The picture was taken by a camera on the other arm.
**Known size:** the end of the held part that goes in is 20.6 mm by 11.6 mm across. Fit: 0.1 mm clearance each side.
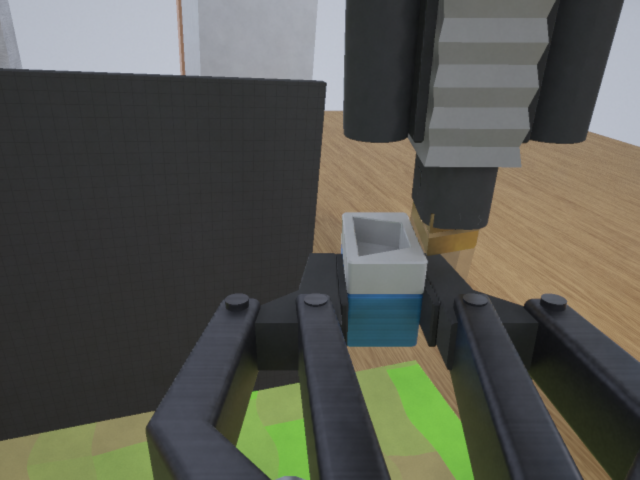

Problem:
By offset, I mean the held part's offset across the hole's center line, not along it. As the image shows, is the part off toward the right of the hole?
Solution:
Yes

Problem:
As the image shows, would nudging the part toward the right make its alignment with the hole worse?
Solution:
Yes
